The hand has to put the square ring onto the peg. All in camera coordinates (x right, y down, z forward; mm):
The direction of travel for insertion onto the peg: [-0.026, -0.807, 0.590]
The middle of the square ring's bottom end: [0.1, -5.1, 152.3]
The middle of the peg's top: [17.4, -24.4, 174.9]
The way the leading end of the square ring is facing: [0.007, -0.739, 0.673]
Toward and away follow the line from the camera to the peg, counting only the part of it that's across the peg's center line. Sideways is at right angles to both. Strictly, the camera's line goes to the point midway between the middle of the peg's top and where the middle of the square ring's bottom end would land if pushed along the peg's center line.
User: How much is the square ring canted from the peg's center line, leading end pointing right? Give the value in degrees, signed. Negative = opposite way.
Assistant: 1.3
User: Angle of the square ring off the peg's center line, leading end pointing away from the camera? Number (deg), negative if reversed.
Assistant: 6.3
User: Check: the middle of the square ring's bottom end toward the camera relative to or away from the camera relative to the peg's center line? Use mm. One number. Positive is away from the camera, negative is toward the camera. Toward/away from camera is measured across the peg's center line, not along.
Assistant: -8.5
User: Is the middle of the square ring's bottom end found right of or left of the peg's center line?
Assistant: left
